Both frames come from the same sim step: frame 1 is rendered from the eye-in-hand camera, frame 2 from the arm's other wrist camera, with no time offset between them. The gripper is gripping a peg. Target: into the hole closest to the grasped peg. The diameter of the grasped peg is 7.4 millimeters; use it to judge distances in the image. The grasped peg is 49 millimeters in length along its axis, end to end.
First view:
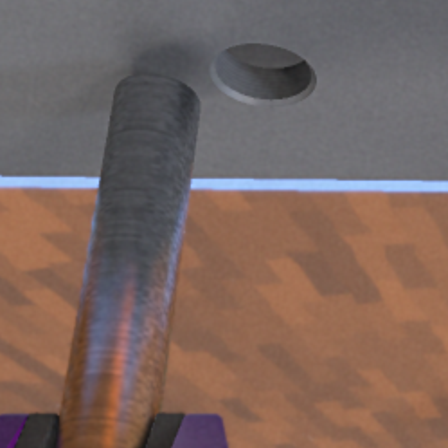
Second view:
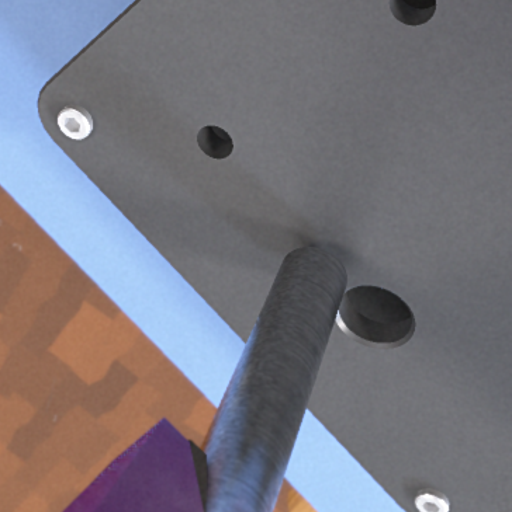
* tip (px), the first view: (158, 101)
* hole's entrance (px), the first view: (263, 76)
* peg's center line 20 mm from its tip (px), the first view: (128, 301)
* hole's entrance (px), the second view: (373, 317)
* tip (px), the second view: (313, 275)
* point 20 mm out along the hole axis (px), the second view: (325, 455)
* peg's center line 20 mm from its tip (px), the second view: (264, 404)
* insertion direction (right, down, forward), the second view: [0.37, -0.51, 0.78]
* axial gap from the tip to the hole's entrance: 2 mm
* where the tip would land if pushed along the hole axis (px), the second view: (320, 261)
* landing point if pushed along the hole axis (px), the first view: (160, 77)

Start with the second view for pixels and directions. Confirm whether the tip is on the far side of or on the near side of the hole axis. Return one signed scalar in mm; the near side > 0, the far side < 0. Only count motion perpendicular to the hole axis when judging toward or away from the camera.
5

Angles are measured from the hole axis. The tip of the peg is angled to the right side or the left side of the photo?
It is angled to the left side.

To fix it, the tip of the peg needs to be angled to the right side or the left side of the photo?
It needs to be angled to the right side.

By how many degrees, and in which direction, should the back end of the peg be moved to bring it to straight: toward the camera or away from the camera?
4°, away from the camera

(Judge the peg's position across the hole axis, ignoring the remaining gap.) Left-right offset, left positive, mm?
8 mm

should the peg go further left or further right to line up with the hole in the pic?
further right

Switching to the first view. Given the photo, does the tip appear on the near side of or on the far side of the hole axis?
far side
